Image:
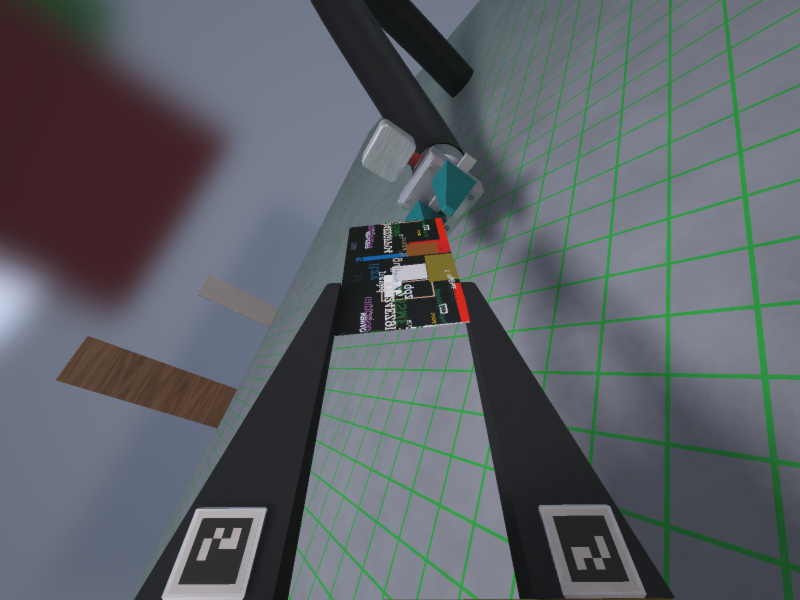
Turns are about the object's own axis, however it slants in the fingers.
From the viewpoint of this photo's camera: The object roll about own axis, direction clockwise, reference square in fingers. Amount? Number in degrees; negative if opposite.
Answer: -5
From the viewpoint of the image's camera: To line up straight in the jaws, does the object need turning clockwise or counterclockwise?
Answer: Clockwise
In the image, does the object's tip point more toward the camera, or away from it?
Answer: Away
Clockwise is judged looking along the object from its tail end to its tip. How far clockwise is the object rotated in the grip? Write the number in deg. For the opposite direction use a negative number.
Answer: -5
